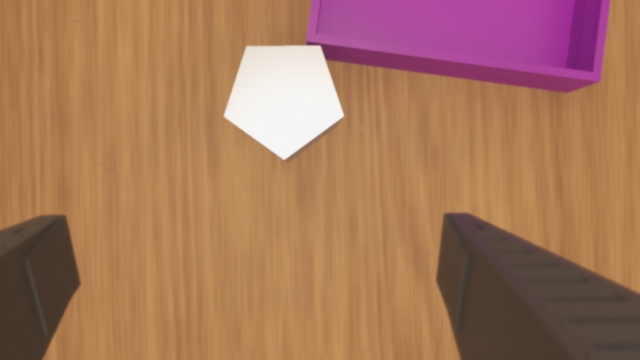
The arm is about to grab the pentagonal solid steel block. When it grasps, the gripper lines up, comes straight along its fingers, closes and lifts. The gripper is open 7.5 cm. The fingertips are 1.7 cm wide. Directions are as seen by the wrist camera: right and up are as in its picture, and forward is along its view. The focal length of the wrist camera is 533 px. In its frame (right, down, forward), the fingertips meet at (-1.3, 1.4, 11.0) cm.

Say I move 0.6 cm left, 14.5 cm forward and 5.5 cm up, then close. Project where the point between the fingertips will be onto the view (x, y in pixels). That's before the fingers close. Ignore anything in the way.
(280, 94)

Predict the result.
It's held firmly, and lifts cleanly.
